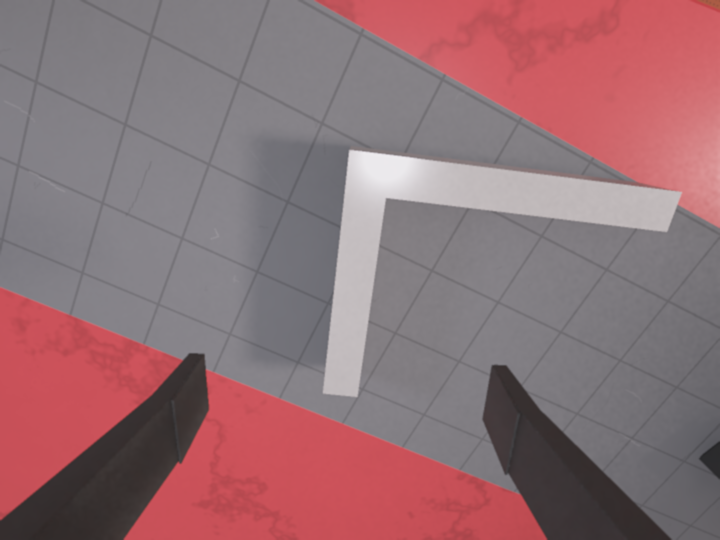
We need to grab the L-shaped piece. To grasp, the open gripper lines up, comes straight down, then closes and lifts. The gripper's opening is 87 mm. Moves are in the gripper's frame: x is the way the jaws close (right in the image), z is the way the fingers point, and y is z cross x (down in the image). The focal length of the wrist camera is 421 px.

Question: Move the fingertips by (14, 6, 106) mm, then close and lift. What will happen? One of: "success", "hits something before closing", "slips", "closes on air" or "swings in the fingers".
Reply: success
